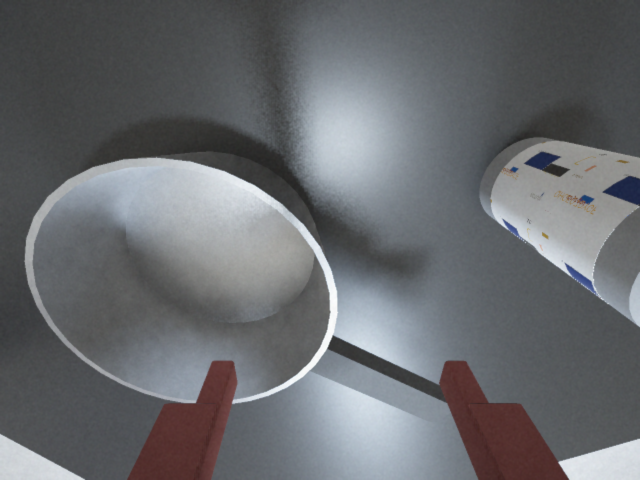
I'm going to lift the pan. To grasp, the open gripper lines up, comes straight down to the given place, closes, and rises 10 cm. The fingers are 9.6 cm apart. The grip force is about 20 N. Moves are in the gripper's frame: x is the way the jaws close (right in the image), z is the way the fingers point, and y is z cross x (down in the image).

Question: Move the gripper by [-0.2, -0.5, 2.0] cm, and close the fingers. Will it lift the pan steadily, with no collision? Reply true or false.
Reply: false

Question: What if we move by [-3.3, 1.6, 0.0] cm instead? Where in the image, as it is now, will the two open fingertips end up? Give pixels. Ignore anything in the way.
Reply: [172, 395] and [368, 395]

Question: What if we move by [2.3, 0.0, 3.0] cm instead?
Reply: [291, 326] and [463, 327]

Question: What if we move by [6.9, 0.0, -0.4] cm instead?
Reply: [385, 380] and [594, 380]

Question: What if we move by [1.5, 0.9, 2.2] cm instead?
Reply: [275, 350] and [450, 350]

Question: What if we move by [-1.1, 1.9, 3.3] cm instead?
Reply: [234, 348] and [396, 348]
